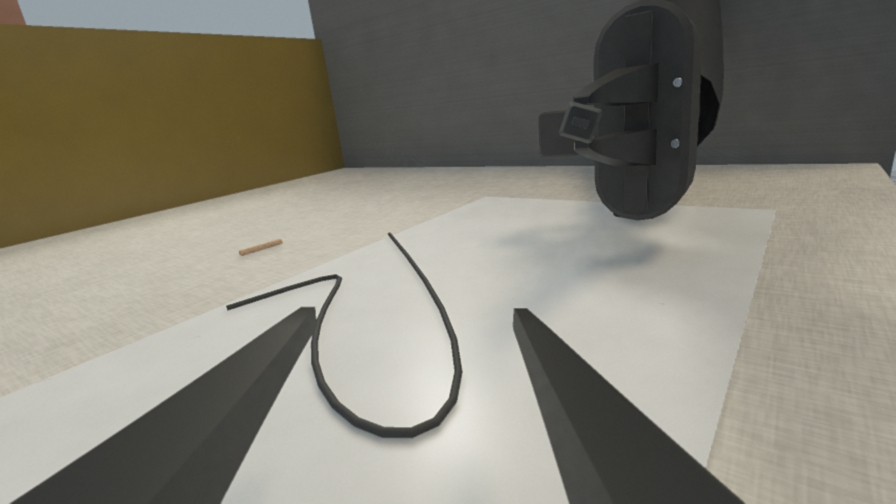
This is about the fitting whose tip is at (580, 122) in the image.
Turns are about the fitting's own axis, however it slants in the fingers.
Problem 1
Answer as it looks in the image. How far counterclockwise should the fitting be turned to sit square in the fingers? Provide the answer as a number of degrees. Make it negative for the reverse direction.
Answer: 21

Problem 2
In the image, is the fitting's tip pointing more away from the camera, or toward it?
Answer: toward
